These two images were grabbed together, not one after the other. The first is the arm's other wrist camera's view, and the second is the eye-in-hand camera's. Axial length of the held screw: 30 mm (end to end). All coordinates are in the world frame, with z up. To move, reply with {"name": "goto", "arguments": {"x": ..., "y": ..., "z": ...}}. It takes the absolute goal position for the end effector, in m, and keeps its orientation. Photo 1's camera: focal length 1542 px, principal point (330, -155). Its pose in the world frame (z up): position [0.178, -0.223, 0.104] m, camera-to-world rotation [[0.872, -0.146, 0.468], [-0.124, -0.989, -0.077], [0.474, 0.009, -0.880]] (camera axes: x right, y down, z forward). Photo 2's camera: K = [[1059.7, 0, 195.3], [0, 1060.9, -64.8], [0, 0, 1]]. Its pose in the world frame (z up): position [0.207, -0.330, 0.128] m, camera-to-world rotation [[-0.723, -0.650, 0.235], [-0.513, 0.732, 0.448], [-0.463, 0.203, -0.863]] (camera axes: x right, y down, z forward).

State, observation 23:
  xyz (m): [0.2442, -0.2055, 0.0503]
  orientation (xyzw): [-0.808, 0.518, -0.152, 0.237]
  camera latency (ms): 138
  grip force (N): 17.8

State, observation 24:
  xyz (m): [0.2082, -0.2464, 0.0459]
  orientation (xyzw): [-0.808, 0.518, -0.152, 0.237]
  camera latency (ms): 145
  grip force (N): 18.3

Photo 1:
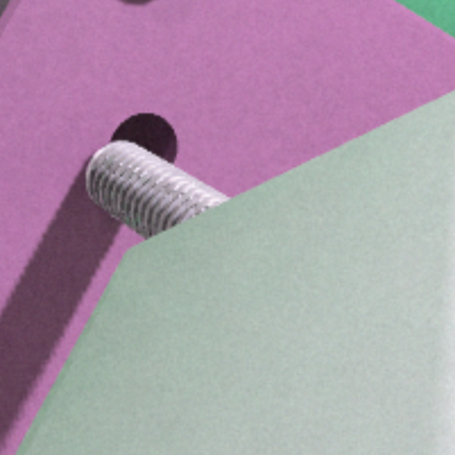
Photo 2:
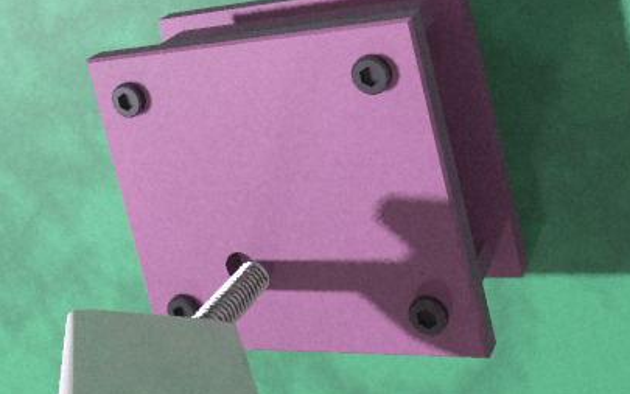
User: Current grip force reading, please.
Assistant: 18.3 N
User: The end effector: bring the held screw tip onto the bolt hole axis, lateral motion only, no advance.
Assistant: {"name": "goto", "arguments": {"x": 0.2101, "y": -0.2455, "z": 0.0459}}
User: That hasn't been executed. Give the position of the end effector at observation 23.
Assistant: [0.2442, -0.2055, 0.0503]
